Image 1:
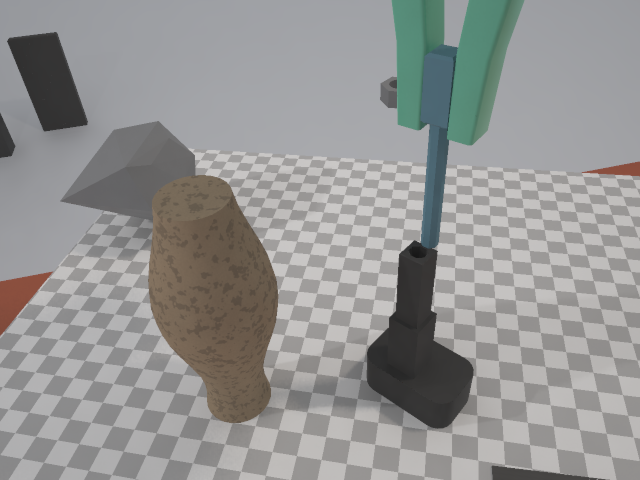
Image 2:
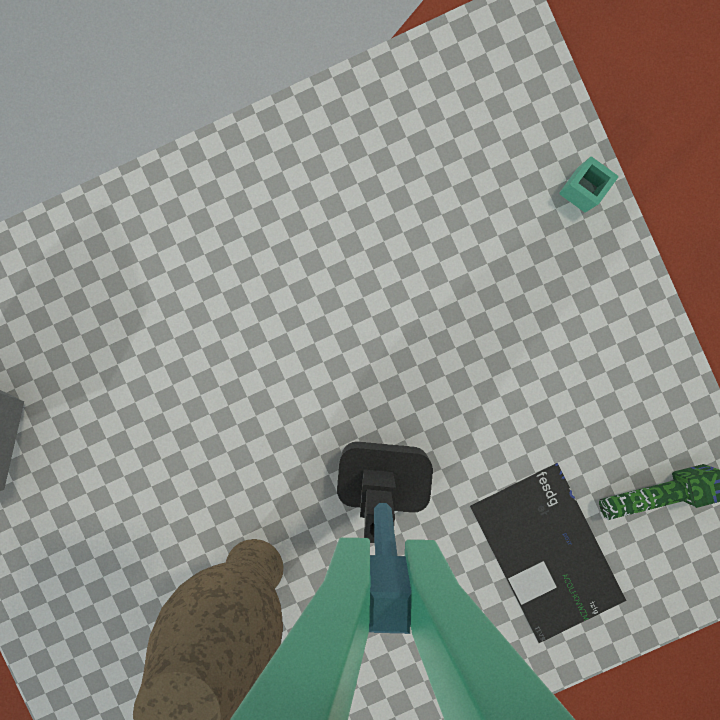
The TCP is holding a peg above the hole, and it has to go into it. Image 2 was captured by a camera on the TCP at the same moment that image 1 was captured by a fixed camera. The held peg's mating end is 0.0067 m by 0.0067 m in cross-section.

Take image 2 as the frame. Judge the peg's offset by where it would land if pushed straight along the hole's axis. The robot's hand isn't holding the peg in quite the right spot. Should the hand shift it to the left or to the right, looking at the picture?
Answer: It should shift it to the left.
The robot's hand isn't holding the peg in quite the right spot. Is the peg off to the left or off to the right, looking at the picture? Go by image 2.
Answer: It's off to the right.
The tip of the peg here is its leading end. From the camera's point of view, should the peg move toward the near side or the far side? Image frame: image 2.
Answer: Toward the far side.
